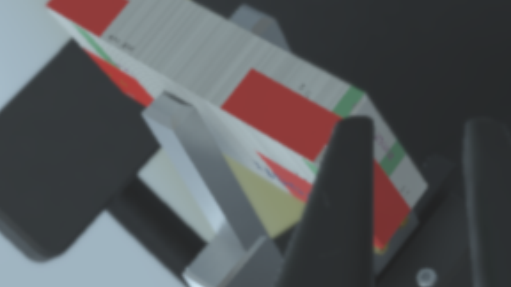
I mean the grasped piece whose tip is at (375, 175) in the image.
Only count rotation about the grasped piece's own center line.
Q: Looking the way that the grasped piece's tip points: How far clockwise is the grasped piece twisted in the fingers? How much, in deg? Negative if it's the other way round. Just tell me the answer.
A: 8

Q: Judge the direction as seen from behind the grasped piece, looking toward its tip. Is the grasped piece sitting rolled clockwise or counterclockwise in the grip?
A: clockwise

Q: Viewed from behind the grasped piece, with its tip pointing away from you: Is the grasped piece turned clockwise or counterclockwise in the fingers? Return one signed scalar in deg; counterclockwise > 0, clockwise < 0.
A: -8

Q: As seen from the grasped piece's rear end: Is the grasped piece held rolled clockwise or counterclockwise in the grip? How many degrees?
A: clockwise, 8°
